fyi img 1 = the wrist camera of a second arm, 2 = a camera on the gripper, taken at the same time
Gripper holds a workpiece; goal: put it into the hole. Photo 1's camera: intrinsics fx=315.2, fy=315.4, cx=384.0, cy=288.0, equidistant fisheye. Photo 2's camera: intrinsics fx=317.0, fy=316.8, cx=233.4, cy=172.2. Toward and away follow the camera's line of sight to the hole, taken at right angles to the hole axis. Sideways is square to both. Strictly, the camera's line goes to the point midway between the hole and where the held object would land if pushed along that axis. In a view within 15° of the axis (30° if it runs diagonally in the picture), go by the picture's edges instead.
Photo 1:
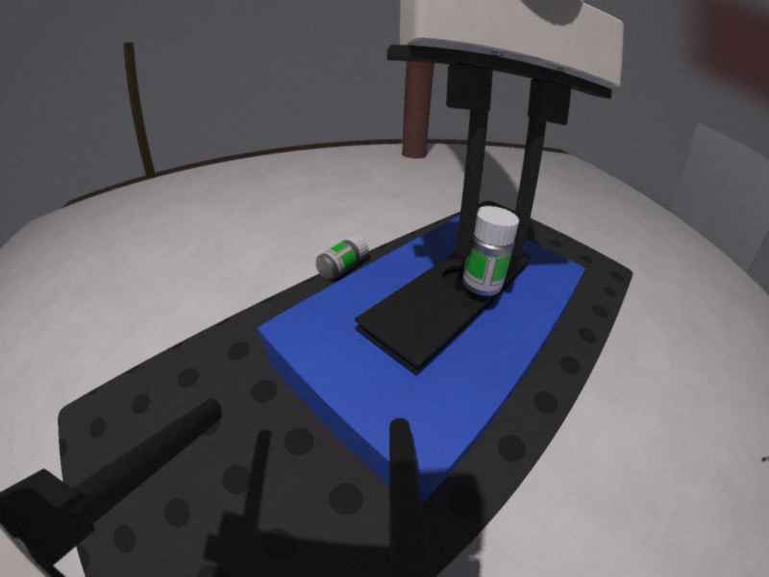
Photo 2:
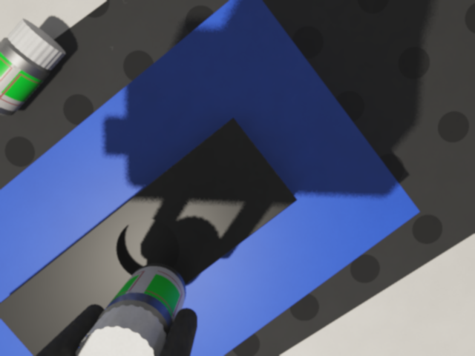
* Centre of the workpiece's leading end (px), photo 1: x=481, y=284
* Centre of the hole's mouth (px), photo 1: x=463, y=277
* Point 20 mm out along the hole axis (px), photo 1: x=468, y=252
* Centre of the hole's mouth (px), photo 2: x=147, y=249
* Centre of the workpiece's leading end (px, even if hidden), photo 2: x=158, y=289
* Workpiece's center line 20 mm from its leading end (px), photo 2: x=144, y=314
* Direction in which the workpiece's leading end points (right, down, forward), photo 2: [0.02, -0.10, 1.00]
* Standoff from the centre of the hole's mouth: 6 mm
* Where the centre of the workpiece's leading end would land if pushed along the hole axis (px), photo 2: x=161, y=283
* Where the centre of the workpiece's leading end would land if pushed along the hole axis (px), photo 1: x=479, y=292
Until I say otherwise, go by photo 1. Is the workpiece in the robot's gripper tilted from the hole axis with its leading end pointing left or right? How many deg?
0°
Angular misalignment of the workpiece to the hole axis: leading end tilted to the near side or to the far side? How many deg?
0°
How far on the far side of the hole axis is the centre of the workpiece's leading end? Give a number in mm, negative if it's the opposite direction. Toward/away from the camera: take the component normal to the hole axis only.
-11
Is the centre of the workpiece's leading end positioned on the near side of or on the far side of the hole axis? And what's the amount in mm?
11 mm to the near side
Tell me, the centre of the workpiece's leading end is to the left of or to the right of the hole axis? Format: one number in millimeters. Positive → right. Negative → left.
13
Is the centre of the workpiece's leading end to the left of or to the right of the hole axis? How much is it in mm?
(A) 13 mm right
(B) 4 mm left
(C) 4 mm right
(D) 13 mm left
A
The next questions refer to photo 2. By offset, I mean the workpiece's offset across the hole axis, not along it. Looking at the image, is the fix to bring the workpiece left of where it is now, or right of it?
The fix is to bring it left.
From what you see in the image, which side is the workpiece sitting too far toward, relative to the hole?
The right
